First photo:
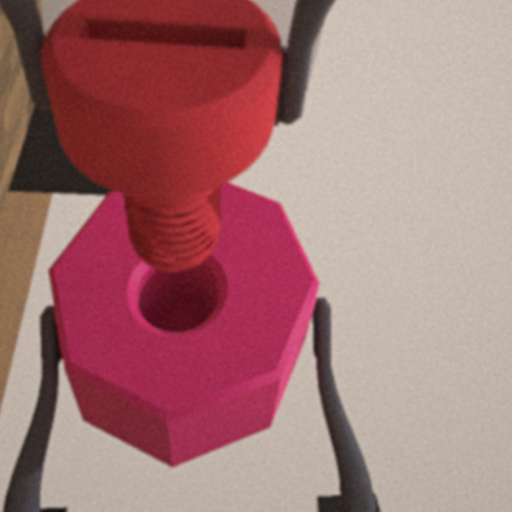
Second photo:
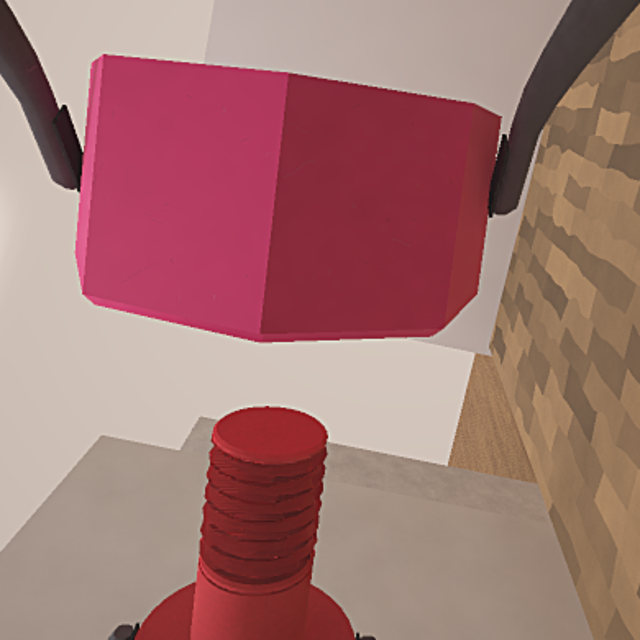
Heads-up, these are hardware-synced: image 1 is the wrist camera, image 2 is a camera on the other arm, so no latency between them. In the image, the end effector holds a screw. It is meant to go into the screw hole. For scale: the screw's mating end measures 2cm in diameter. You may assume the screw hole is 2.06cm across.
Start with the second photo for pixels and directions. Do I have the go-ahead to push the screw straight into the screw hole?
Yes. It's lined up and straight, so slide it straight in.
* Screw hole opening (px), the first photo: [178, 288]
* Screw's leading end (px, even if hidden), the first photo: [175, 233]
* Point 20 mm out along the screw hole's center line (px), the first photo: [175, 243]
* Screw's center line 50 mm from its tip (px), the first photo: [166, 63]
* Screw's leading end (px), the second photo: [271, 428]
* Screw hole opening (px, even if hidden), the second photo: [287, 289]
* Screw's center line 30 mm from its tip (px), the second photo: [252, 594]
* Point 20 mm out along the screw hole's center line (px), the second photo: [274, 405]
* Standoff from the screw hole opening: 24 mm
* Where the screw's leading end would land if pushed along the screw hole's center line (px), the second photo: [287, 289]
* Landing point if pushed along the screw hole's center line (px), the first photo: [178, 288]
